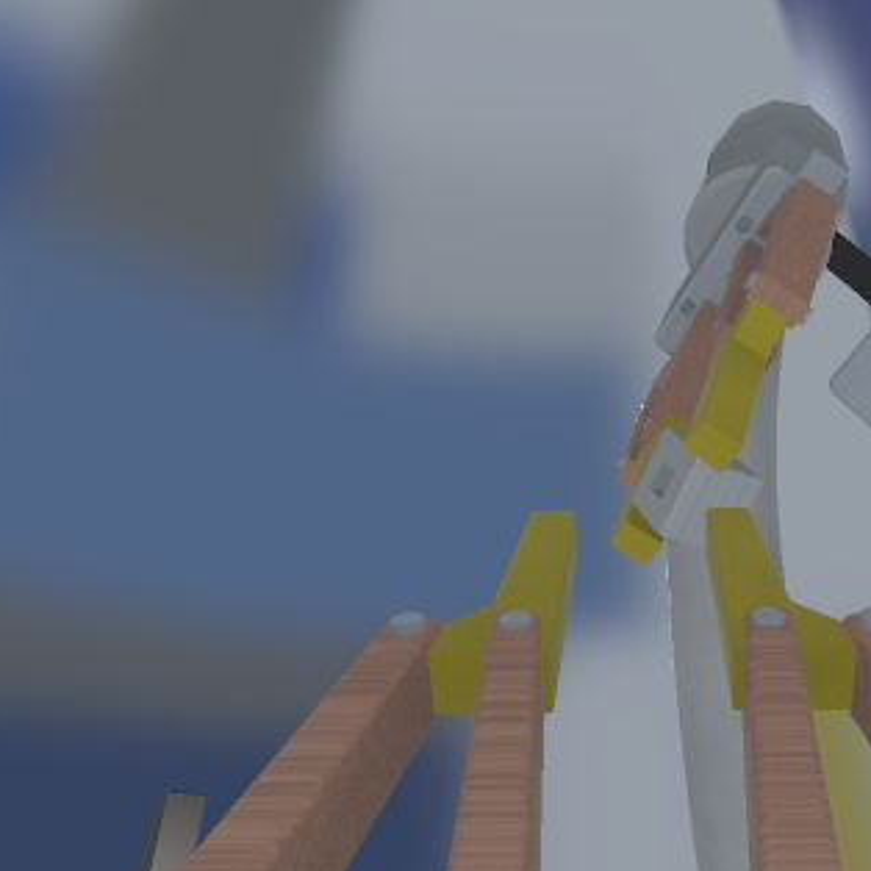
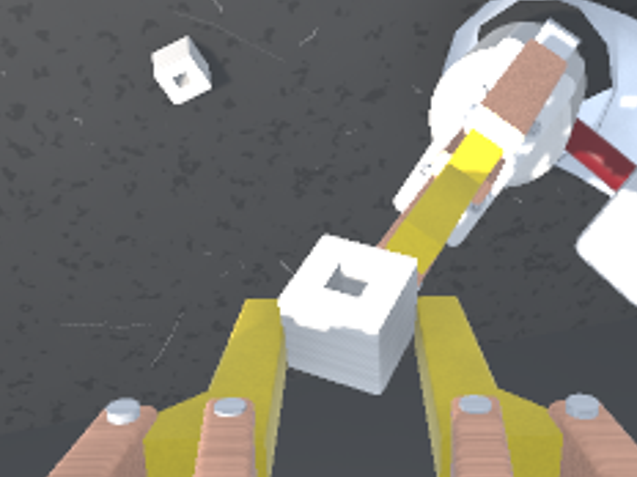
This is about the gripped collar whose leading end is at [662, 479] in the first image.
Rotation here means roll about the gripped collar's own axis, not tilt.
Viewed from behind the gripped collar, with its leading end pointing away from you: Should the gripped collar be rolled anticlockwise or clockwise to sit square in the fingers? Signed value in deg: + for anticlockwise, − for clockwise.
25
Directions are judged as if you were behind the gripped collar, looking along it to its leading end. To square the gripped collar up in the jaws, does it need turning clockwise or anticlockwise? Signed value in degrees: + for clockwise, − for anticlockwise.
-25
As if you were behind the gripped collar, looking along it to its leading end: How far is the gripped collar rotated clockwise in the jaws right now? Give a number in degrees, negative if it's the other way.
25
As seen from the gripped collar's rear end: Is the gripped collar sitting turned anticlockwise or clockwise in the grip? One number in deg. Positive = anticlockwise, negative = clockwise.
-25
